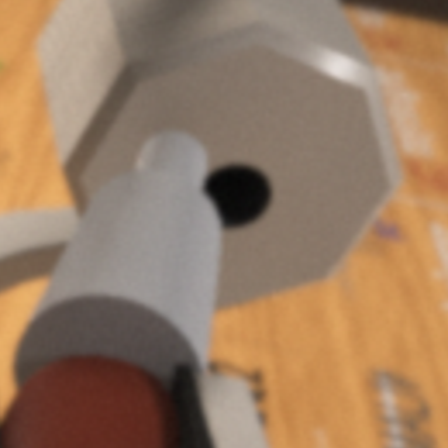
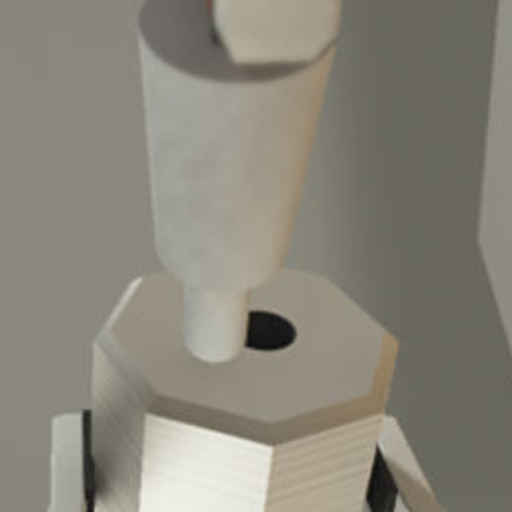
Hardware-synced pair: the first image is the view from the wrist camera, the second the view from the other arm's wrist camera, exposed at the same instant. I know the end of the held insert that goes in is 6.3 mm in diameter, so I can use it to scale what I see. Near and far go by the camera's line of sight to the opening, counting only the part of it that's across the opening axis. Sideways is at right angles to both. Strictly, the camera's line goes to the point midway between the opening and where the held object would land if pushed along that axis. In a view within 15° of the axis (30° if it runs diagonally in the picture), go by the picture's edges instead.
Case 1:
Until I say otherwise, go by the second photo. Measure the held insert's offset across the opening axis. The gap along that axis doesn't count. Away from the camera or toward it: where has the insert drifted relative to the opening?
Toward it
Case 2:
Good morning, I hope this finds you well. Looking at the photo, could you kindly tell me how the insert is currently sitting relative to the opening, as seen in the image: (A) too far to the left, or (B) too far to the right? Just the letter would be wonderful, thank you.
A
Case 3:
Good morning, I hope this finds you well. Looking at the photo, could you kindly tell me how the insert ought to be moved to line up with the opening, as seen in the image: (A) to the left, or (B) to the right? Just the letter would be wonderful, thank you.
B
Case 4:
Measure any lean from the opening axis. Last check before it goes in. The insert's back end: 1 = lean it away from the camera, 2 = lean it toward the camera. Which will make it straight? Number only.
1
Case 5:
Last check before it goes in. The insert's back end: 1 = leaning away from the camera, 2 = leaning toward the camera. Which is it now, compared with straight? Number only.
2
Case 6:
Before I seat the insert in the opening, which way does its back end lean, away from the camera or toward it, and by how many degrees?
Toward the camera, by 17 degrees.
